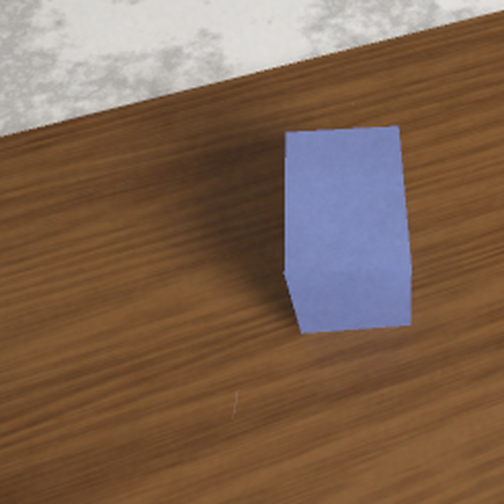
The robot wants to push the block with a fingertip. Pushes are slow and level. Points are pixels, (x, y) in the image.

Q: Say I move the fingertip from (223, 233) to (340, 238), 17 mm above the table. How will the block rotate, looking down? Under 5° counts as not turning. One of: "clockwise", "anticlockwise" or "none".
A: none
